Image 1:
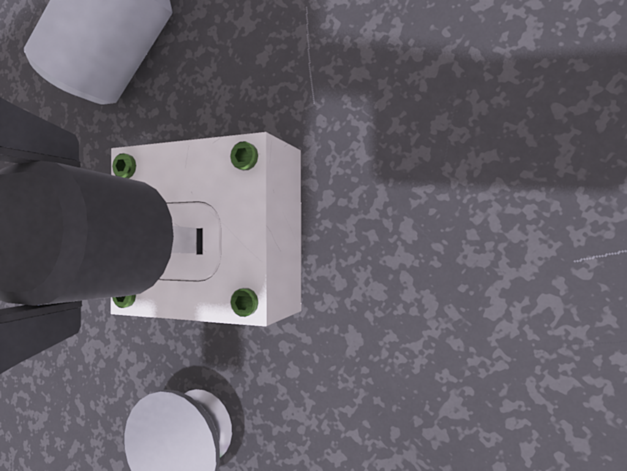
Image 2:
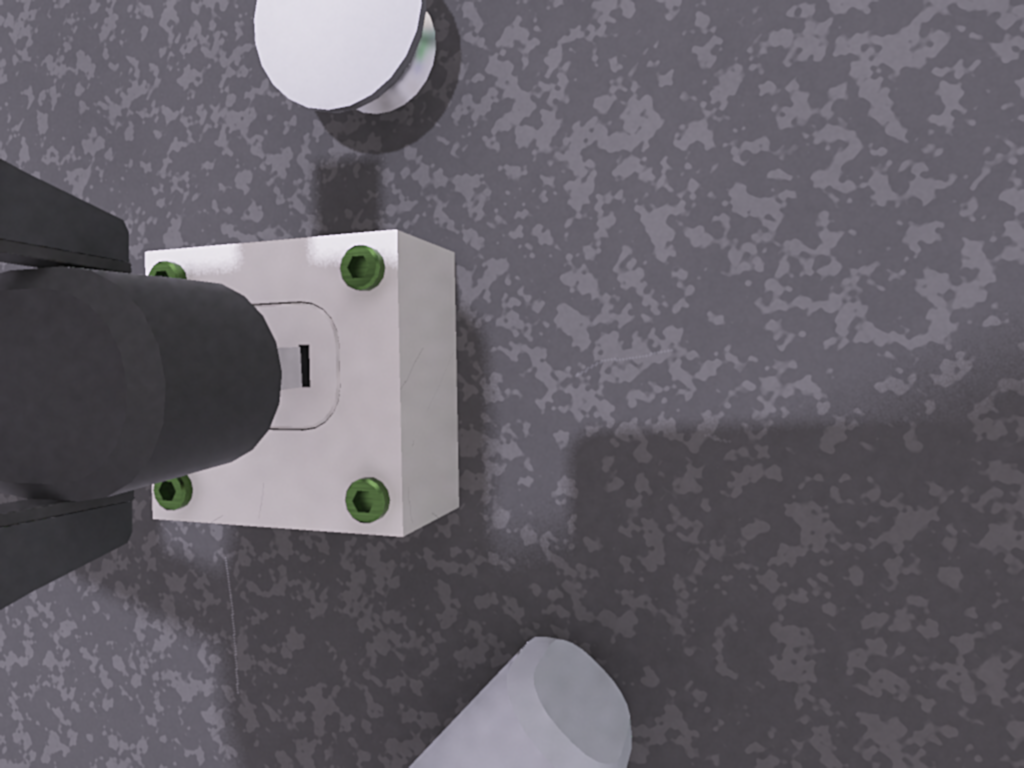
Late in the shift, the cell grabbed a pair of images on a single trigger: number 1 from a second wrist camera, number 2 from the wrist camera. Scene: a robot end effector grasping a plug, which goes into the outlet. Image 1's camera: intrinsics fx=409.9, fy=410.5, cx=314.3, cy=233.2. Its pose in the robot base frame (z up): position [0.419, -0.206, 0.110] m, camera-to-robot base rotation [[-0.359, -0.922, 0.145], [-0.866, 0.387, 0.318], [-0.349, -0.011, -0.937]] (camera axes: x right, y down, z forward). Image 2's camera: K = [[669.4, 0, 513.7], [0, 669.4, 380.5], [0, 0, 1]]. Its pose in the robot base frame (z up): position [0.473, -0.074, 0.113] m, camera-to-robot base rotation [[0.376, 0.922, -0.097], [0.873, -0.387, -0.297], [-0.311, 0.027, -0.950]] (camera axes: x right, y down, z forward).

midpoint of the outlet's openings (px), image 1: [179, 241]
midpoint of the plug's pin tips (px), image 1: [174, 240]
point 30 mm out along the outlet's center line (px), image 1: [76, 242]
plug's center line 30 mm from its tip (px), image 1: [63, 234]
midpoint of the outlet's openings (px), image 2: [270, 366]
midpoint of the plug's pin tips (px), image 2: [263, 367]
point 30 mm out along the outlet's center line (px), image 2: [106, 368]
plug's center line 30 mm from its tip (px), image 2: [101, 380]
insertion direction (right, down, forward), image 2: [0.31, -0.03, 0.95]
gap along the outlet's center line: 2 mm
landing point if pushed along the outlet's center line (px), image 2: [270, 367]
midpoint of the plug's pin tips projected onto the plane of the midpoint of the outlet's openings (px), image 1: [179, 240]
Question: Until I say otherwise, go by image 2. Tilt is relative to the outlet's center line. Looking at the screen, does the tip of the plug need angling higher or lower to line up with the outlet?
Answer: Lower
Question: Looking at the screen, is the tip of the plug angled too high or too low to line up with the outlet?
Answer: Too high
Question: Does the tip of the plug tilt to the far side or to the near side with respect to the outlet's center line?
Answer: far side
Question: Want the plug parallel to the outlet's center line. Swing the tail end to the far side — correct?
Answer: yes
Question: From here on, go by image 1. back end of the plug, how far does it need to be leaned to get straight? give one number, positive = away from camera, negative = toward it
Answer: -3°
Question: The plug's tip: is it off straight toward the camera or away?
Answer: Toward, by 3°.
